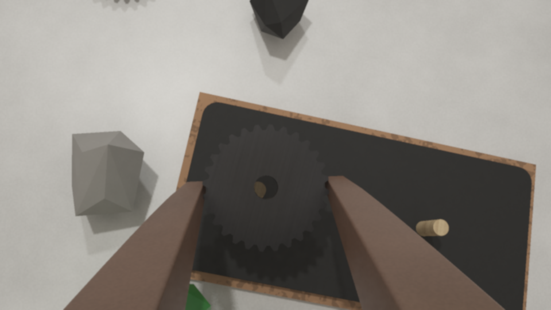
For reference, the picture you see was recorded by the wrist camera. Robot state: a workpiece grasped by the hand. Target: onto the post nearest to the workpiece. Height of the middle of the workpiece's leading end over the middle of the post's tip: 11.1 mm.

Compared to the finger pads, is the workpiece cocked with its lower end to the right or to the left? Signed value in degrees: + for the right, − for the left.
0
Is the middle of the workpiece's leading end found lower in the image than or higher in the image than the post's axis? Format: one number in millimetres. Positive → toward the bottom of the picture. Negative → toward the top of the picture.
0.2
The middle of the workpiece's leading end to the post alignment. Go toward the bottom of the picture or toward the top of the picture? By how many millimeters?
Up, 0.2 mm
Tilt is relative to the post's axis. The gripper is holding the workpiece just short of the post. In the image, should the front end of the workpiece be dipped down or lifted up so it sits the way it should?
down
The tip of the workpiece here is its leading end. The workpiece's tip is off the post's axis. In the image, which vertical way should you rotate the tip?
Down
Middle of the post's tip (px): (257, 189)
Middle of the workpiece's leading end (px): (265, 187)
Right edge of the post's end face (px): (265, 189)
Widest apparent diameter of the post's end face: 16 px
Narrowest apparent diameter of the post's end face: 16 px
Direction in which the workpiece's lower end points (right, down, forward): [-0.04, 0.05, 1.00]
